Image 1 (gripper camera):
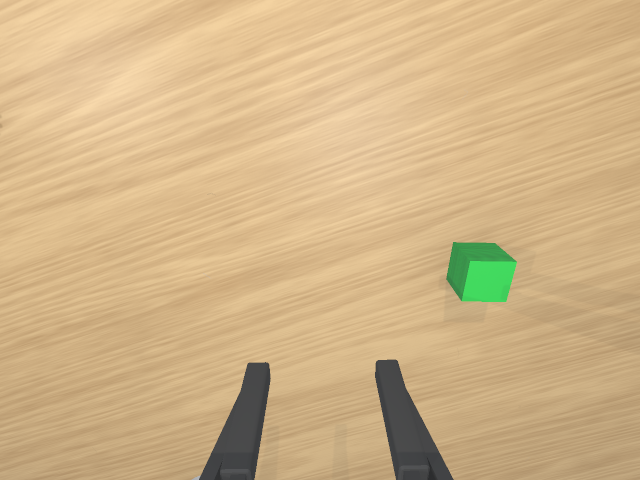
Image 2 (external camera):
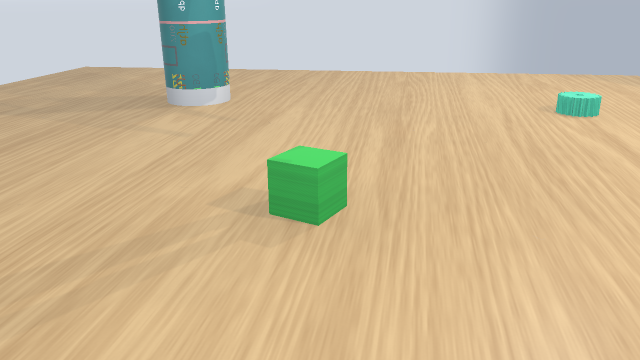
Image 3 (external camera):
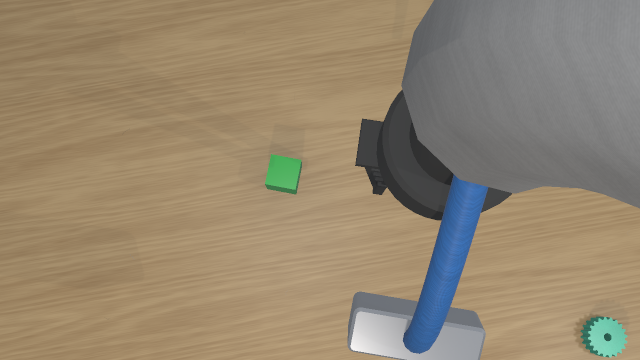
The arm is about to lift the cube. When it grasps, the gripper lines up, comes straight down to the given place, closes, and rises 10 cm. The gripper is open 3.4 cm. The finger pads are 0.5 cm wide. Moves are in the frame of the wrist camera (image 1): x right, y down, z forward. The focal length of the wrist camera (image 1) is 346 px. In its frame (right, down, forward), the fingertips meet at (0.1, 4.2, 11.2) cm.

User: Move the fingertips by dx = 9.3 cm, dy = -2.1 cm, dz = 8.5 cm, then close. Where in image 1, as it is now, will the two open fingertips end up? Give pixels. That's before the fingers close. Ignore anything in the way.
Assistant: (455, 277) and (515, 276)

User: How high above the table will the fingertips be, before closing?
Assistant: 2.2 cm

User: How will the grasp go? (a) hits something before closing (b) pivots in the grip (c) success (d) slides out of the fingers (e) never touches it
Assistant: c

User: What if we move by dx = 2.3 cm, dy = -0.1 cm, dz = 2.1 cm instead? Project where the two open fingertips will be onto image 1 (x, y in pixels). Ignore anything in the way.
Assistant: (338, 347) and (427, 345)
